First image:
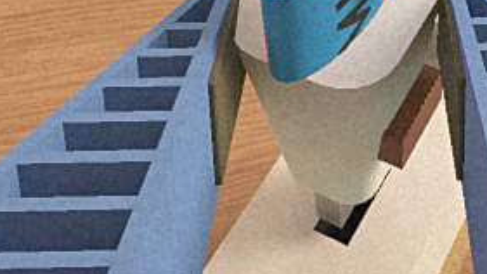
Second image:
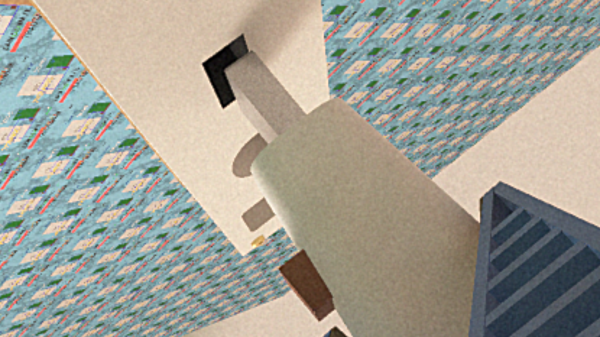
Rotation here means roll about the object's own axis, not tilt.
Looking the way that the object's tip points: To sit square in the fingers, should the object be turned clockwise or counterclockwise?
Counterclockwise
